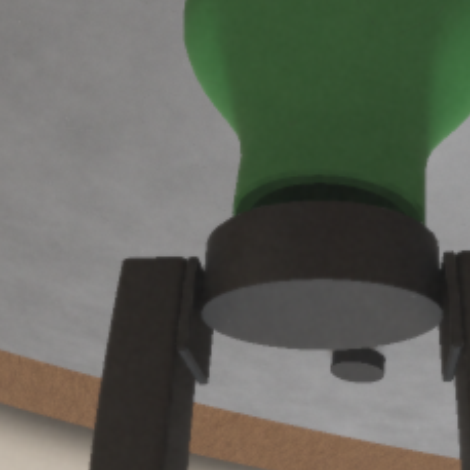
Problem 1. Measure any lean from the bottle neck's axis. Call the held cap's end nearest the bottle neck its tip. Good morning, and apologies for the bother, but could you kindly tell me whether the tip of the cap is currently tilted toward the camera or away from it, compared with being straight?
Toward
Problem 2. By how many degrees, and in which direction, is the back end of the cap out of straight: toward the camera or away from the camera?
3°, away from the camera
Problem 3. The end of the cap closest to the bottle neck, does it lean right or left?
It leans left.
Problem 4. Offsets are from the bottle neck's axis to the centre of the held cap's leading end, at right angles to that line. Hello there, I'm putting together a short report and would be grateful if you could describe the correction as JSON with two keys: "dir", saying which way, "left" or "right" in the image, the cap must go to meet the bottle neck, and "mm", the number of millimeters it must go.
{"dir": "right", "mm": 0.7}
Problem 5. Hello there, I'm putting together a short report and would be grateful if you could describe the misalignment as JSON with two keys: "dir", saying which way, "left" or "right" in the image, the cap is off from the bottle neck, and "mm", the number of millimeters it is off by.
{"dir": "left", "mm": 0.7}
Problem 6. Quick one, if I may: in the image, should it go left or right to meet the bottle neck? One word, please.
right
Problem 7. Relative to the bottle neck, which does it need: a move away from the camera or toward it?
away
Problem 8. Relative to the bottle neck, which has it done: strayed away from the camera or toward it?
toward
